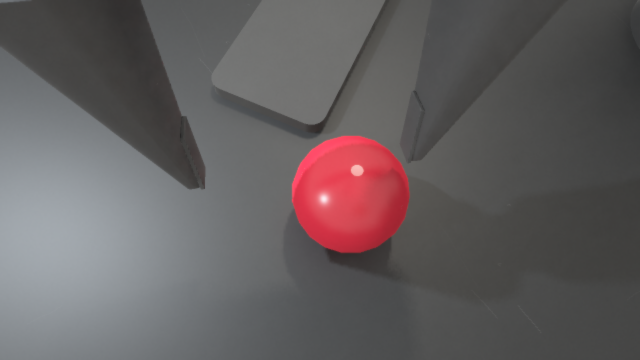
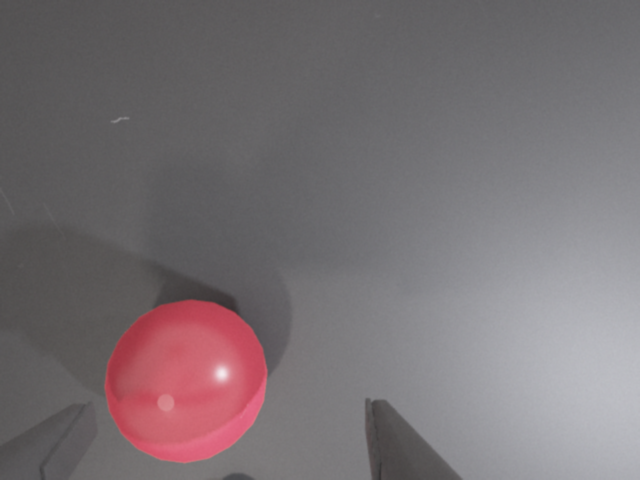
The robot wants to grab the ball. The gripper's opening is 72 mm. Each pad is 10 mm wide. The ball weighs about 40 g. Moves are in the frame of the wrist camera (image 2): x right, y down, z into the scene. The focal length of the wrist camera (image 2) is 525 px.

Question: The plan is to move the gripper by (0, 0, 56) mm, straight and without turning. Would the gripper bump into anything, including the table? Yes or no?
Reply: Yes

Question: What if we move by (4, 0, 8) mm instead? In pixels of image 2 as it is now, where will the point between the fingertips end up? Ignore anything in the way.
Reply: (247, 406)
